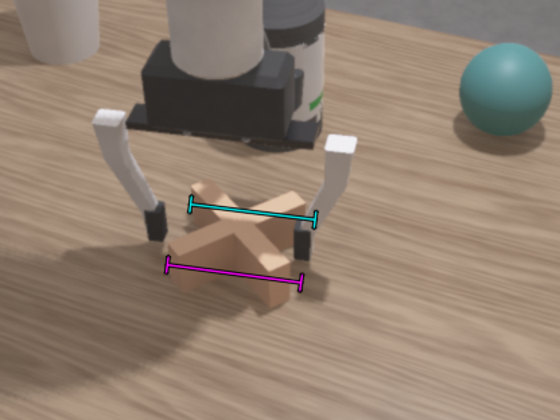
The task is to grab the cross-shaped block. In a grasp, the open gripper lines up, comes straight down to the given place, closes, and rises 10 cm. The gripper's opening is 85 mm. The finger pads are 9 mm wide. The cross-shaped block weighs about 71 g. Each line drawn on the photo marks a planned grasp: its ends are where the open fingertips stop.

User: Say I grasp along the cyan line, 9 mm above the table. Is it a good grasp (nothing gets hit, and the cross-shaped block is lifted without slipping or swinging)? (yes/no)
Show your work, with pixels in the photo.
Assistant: Open fingertips: (190, 204) and (315, 219)
Way in: clear.
The fingers overlap it by 23 mm from their tips.
They meet a corner or a slope.
That's too steep for friction to hold.
Answer: no
